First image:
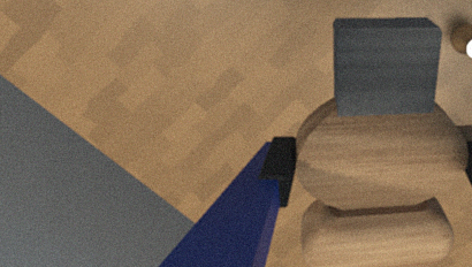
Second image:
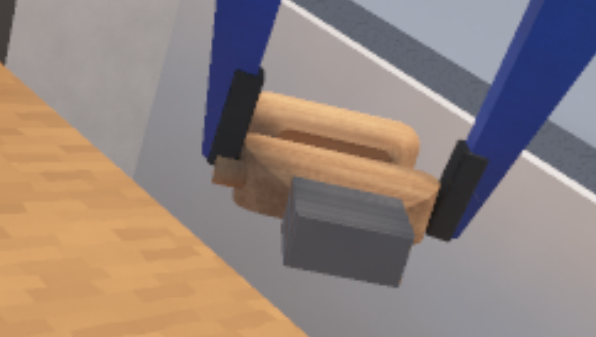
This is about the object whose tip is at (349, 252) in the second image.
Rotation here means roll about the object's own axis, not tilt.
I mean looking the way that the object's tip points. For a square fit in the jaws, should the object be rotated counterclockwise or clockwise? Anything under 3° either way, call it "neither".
Counterclockwise
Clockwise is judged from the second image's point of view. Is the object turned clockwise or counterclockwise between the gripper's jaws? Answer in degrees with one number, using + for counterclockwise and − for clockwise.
7
